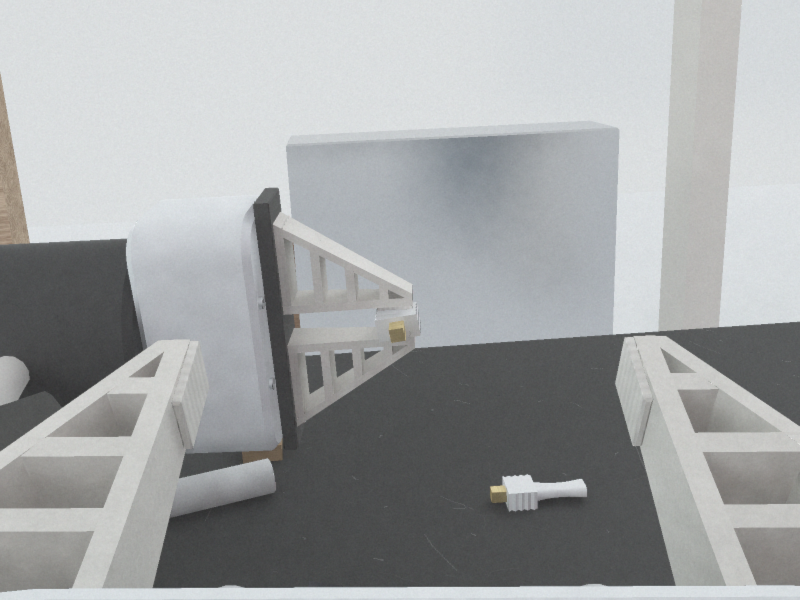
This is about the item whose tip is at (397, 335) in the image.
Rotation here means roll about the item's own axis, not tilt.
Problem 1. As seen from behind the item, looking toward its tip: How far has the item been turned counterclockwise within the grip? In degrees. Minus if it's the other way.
-7
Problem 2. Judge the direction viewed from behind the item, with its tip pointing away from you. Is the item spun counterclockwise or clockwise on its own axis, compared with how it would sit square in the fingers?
Clockwise
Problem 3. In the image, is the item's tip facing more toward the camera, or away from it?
Toward
